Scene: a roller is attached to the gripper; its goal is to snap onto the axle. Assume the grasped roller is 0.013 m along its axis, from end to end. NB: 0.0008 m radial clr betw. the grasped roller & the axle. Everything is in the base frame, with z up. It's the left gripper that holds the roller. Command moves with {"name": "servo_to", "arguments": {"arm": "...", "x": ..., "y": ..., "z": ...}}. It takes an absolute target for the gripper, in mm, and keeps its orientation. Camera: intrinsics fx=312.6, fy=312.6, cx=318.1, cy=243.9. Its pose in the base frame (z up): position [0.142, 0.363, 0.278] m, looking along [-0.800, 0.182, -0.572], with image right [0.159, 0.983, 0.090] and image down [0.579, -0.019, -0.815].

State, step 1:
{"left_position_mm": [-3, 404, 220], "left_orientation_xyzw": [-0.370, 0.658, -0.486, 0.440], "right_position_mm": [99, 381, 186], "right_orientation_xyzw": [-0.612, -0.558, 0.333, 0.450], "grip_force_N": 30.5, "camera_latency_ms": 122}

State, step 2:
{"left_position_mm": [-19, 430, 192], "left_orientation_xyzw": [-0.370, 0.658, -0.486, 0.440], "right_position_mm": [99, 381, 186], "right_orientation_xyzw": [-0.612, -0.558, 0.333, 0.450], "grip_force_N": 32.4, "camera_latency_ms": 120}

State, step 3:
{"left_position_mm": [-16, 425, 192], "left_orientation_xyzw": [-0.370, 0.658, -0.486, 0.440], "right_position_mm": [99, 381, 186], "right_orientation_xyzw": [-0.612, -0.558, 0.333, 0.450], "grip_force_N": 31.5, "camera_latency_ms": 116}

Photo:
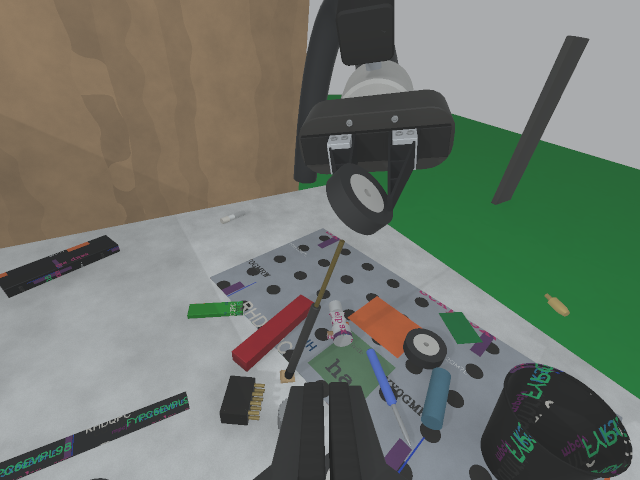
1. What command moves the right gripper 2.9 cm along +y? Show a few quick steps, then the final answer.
Now at [99, 381, 186]
Move by [0, 29, 0]
x: 99 + 0 = 99
y: 381 + 29 = 410
z: 186 + 0 = 186
Final answer: {"name": "servo_to", "arguments": {"arm": "right", "x": 99, "y": 410, "z": 186}}
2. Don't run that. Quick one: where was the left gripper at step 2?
[-19, 430, 192]
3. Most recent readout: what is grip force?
31.5 N
